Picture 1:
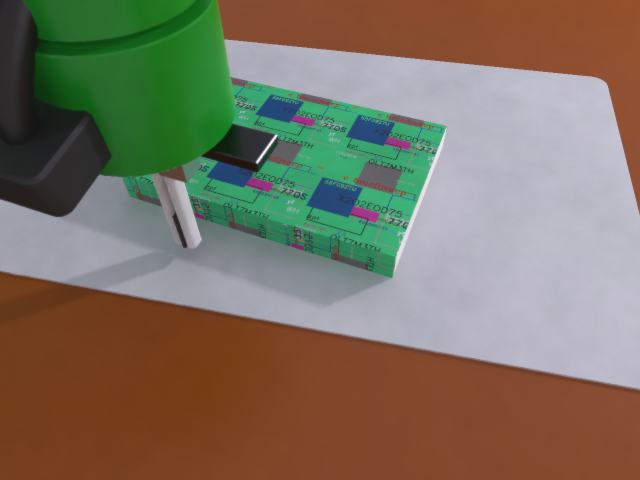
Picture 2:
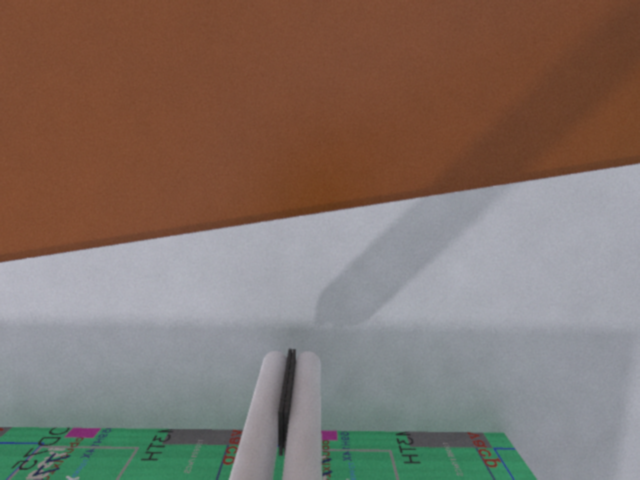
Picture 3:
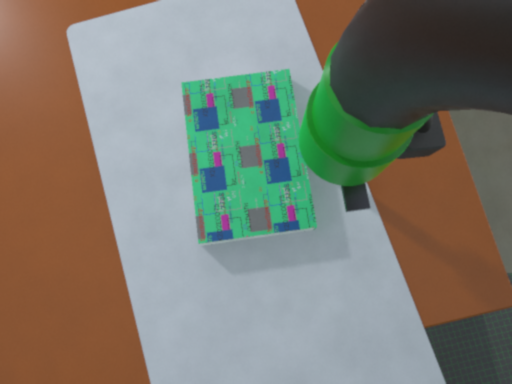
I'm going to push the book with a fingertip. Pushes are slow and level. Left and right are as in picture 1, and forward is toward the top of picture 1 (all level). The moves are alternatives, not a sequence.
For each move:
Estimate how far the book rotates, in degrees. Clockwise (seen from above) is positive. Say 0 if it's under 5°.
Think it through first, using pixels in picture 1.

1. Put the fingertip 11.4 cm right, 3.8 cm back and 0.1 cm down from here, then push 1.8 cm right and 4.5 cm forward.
Center of mass: (291, 160)
Path: (381, 293) to (405, 231)
Looking along the push, its line passes 9.1 cm right of the center of mass.
Pushing on the right turns it counterclockwise.
Answer: -14

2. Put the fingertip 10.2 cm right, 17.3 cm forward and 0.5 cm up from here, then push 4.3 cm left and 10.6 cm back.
Center of mass: (291, 160)
Path: (346, 73) to (289, 160)
The line of the push goes through the center of mass.
That leaves almost no lever to turn it.
Answer: 0
